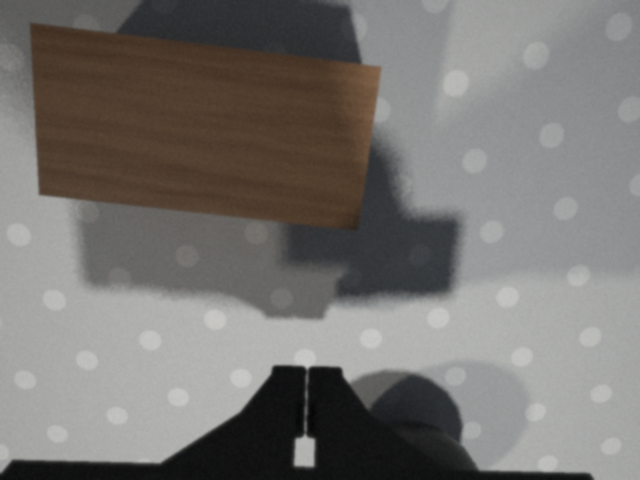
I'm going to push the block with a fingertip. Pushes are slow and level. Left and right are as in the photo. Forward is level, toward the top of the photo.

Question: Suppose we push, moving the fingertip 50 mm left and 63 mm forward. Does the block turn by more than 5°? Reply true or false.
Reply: true

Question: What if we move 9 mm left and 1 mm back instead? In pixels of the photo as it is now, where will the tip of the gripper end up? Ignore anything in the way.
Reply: (275, 384)

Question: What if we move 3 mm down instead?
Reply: (307, 376)
